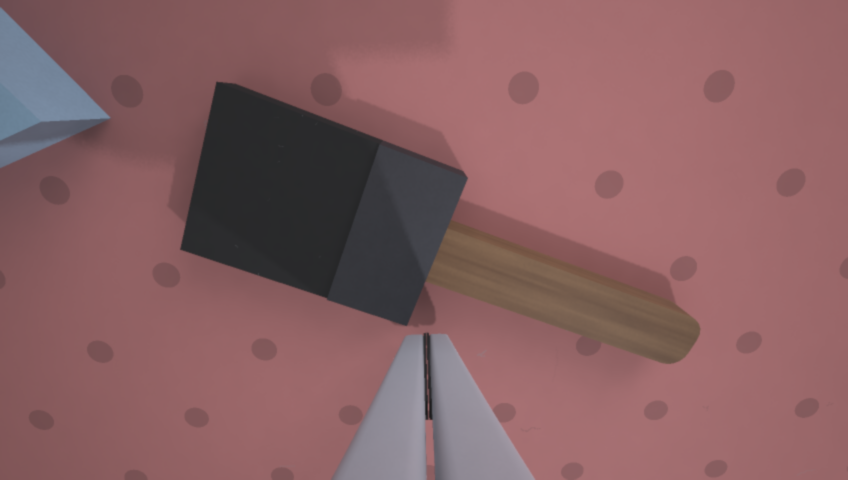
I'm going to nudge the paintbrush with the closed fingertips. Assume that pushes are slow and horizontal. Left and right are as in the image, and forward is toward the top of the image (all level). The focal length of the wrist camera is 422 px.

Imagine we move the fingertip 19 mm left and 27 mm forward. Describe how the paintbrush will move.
It slides, and turns clockwise by about 15° (seen from above).
